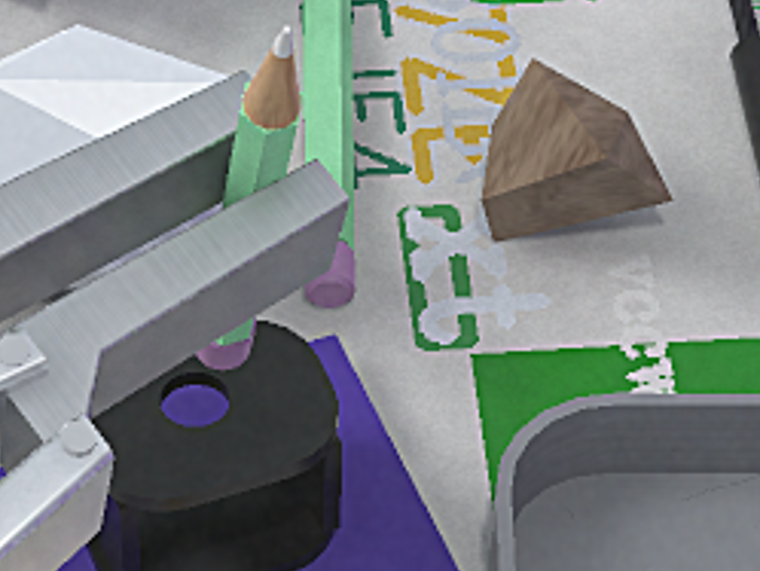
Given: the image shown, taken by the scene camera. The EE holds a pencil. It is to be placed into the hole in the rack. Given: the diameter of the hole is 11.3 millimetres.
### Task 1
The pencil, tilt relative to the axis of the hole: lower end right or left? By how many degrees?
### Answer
5° left
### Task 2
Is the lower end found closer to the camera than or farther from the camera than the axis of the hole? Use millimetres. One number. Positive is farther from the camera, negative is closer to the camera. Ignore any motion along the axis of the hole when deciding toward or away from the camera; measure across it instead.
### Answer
-7
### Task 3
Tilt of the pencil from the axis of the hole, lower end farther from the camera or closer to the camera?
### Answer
Farther
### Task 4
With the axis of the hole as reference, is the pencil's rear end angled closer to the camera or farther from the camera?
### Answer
Closer
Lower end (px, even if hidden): [221, 345]
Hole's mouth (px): [195, 399]
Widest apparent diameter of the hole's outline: 71 px
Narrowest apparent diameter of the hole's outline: 54 px
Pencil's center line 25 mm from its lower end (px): [235, 279]
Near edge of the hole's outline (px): [195, 426]
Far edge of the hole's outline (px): [194, 372]
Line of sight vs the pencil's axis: 23°
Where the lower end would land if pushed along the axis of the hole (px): [222, 432]
